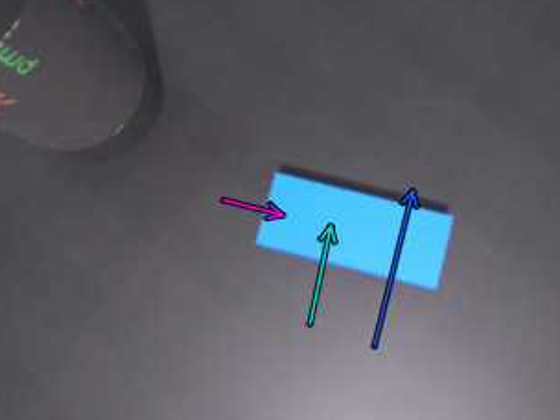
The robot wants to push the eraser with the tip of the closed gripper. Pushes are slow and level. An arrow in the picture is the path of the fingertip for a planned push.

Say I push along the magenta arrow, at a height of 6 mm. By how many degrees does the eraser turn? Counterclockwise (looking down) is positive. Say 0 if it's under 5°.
0

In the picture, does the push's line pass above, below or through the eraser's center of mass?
Through it

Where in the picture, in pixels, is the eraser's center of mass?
(355, 232)

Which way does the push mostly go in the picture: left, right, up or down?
right
